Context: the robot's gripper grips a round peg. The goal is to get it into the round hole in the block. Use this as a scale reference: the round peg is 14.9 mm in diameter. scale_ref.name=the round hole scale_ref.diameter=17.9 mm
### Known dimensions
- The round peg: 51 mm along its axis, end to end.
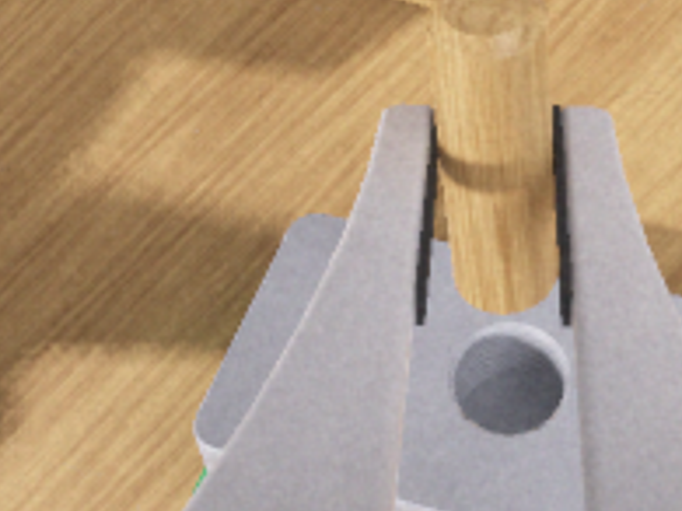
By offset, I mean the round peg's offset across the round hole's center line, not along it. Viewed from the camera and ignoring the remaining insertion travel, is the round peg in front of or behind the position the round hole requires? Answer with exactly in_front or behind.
in_front

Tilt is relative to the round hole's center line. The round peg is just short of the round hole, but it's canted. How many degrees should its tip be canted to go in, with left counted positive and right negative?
+2°

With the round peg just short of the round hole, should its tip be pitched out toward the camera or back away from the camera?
Back away from the camera
